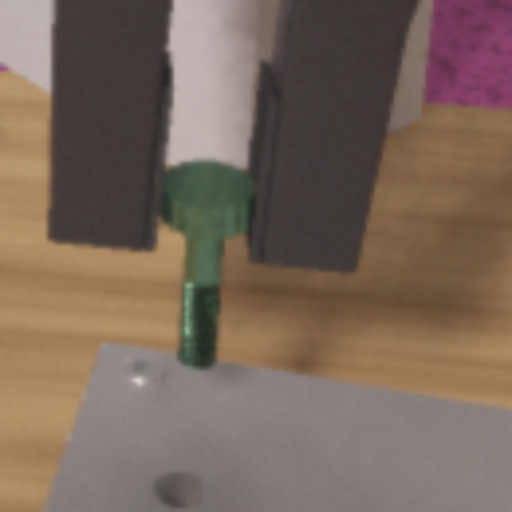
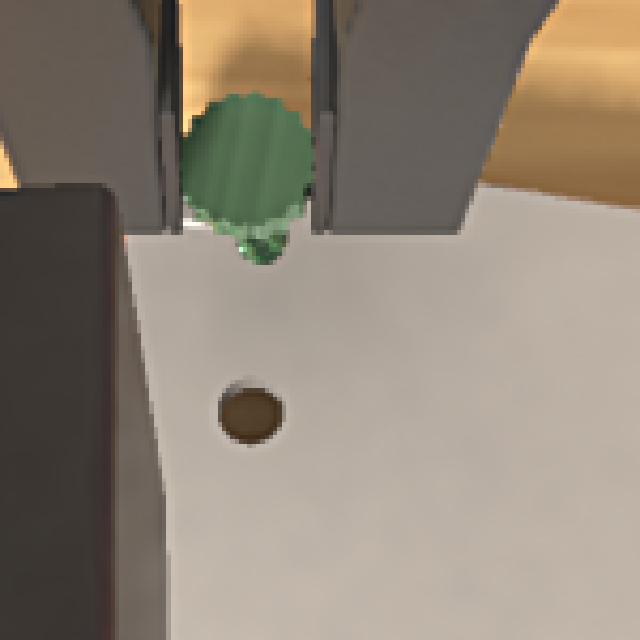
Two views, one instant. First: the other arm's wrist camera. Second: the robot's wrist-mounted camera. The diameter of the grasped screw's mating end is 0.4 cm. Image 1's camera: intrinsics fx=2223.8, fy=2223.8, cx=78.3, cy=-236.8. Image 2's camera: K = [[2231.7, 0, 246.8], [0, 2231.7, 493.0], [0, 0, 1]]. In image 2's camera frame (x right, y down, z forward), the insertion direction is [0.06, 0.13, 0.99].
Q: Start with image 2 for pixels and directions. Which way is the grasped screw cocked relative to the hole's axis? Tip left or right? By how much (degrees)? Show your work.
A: Tip at (262, 240)
20 mm back along its center line: (246, 160)
If it were straight, that would be at (246, 168)
The difference has a component of 0.1 px right
At about 14.7 px/mm, that's 0.1 / 14.7 = 0.0 mm
Its rear end leans asin(0.0 / 20) = 0° that way
=> 0°
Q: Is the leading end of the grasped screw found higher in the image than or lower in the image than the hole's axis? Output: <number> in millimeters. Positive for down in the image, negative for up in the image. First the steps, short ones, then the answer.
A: Tip at (262, 240), hole at (250, 411)
Gap along the axis ≈ 6.2 mm
Pushed straight in, it lands at (266, 260)
Its miss has a component of 151.2 px up in the image
Scale that way ≈ 12.4 px/mm
Offset = 151.2 / 12.4 = 12.2 mm
=> -12.2
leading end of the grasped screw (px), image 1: (197, 359)
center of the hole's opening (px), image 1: (181, 490)
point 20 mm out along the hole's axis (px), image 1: (193, 316)
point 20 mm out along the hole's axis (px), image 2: (233, 362)
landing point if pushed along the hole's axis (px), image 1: (193, 410)
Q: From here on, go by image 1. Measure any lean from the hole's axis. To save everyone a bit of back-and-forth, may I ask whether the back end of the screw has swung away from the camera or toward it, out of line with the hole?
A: Away
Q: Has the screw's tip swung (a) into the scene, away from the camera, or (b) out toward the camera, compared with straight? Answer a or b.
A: b
